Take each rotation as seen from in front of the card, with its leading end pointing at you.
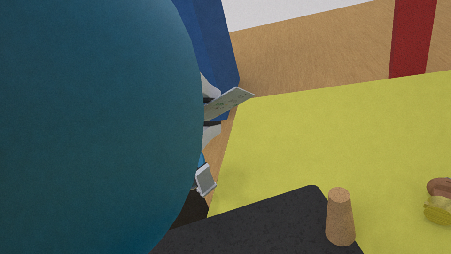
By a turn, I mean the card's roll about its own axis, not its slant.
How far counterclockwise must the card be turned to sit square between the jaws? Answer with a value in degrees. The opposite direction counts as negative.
+28

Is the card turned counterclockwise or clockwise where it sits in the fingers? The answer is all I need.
clockwise
